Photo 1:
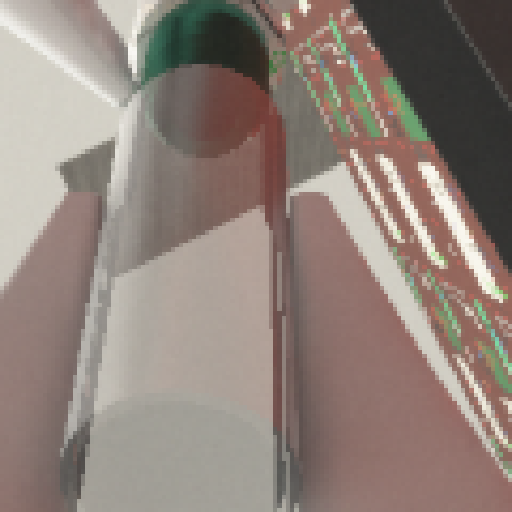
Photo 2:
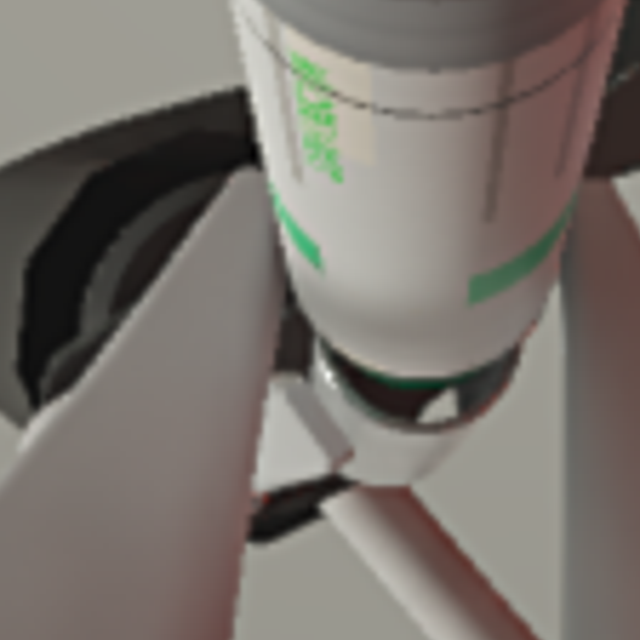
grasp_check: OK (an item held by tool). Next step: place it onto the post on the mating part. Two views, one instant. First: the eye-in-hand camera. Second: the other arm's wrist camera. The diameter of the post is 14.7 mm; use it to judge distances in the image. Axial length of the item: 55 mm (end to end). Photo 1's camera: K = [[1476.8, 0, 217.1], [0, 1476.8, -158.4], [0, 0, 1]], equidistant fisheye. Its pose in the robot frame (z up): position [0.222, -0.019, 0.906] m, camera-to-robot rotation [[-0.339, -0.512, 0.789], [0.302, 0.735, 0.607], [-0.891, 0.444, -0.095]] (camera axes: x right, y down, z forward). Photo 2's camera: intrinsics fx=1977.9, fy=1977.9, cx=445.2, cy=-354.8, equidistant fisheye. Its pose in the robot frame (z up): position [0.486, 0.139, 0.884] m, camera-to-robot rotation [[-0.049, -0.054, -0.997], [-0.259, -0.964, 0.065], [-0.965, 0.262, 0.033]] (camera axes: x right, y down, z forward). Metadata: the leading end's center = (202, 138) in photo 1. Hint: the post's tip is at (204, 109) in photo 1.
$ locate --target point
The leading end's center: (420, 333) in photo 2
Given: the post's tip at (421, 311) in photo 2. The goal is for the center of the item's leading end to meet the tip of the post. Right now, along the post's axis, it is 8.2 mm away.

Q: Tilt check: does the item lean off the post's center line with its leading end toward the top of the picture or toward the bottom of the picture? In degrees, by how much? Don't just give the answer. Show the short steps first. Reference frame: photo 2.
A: Leading end at (420, 333)
50 mm back along its center line: (389, 405)
If it were straight, that would be at (418, 438)
The difference has a component of 32.4 px toward the top of the picture
At about 8.95 px/mm, that's 32.4 / 8.95 = 3.6 mm
Its back end leans asin(3.6 / 50) = 4° that way, so its leading end points toward the bottom of the picture
Answer: down, 4°

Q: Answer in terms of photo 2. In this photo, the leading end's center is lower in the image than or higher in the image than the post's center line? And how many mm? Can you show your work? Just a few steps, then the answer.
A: Leading end at (420, 333), post at (421, 311)
Gap along the axis ≈ 8.2 mm
Pushed straight on, it lands at (420, 310)
Its miss has a component of 1.0 px toward the top of the picture
Scale that way ≈ 12.01 px/mm
Offset = 1.0 / 12.01 = 0.1 mm
Answer: higher, 0.1 mm

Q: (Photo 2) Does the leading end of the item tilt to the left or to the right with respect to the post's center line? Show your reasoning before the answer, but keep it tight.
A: Leading end at (420, 333)
50 mm back along its center line: (389, 405)
If it were straight, that would be at (418, 438)
The difference has a component of 29.4 px to the left
At about 9.35 px/mm, that's 29.4 / 9.35 = 3.1 mm
Its back end leans asin(3.1 / 50) = 4° that way, so its leading end points to the right
Answer: right

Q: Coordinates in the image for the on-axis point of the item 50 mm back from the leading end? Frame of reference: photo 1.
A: (182, 443)

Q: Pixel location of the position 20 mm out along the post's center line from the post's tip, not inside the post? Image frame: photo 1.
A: (199, 182)

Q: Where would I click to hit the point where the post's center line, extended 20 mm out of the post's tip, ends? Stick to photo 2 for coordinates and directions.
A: (420, 364)

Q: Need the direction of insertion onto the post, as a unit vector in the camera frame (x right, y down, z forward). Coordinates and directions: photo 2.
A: [0.02, -0.55, -0.84]

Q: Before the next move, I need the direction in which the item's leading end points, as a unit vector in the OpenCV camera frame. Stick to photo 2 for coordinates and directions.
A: [0.08, -0.48, -0.87]

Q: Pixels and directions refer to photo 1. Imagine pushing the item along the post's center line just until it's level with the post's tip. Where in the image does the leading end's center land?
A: (204, 110)

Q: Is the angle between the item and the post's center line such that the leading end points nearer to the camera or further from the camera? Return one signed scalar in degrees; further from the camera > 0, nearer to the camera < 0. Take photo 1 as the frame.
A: -6

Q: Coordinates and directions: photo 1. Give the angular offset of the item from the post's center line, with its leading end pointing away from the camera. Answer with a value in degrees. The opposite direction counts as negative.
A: -6
